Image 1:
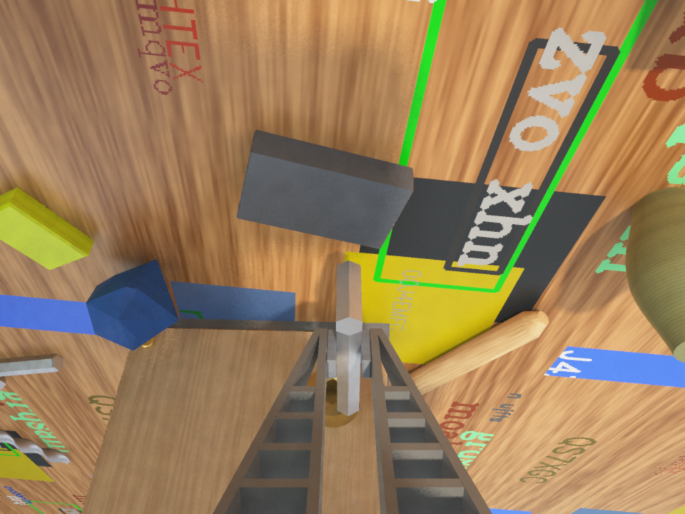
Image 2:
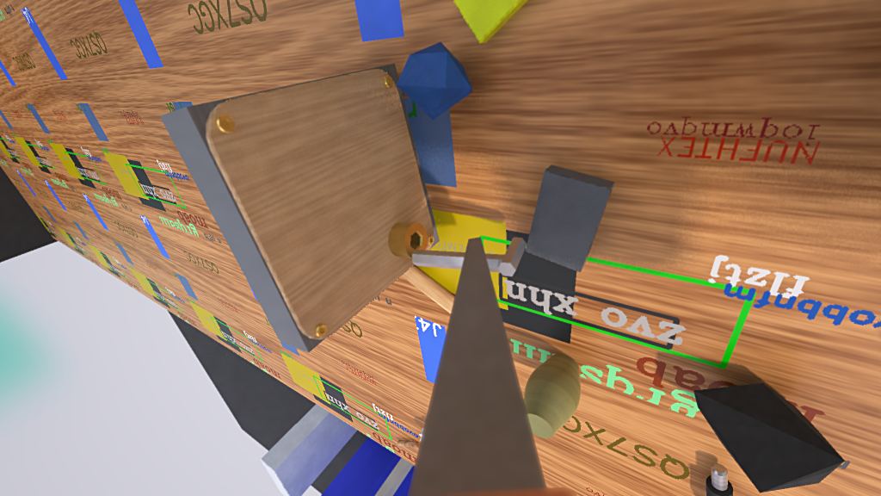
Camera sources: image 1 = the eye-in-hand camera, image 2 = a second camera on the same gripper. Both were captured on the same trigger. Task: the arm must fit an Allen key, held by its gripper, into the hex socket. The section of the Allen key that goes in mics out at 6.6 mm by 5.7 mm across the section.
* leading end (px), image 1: (347, 406)
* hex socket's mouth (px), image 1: (332, 389)
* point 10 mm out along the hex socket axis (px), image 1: (329, 374)
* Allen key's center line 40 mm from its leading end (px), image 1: (349, 311)
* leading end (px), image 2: (415, 257)
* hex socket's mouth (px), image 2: (416, 240)
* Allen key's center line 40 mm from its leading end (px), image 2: (512, 264)
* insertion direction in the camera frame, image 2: [-0.81, -0.08, 0.58]
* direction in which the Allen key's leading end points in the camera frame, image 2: [-0.89, -0.05, 0.45]
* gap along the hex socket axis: 0.18 cm
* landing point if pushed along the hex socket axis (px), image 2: (411, 257)
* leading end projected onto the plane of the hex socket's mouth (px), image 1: (348, 408)
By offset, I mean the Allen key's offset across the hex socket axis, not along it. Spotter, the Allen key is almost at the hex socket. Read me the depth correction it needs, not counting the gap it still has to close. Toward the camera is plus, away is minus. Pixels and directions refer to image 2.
-1.9 mm
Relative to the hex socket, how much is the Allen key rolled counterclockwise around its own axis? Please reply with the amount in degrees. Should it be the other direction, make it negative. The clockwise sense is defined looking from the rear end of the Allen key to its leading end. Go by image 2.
3.6
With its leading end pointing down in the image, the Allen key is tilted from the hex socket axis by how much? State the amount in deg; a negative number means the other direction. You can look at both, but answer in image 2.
2.3
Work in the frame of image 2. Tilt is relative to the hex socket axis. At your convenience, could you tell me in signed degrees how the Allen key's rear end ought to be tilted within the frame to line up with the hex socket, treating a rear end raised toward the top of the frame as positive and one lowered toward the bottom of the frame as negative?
-2.3°
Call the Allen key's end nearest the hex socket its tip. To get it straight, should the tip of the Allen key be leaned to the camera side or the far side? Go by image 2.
Lean it 8.7° to the far side.
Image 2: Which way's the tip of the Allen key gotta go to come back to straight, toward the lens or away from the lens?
Away
